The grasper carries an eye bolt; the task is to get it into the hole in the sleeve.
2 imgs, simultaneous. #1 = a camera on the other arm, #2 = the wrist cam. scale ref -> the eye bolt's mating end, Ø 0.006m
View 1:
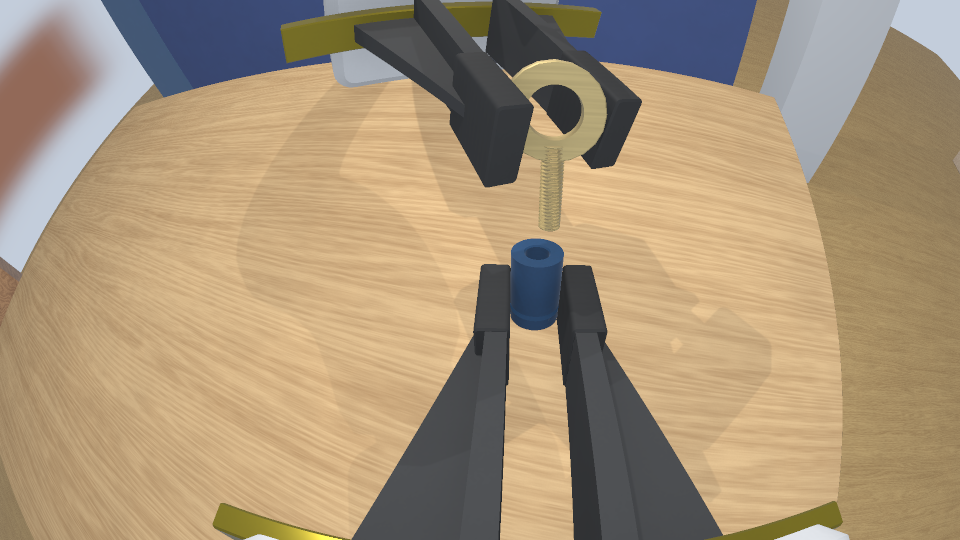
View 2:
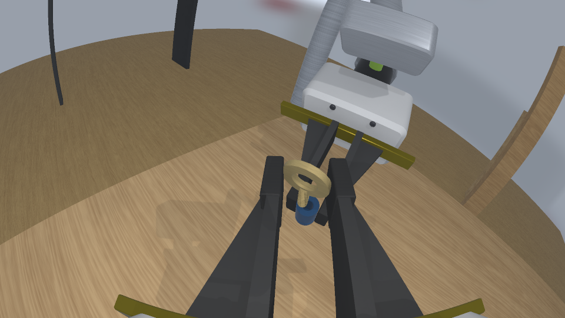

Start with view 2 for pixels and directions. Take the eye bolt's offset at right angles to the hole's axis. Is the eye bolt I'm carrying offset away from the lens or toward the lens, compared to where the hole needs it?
It's offset toward the lens.
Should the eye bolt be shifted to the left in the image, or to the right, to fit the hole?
It should be shifted to the right.
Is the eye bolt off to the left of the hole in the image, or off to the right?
It's off to the left.
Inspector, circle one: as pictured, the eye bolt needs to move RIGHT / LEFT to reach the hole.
Right
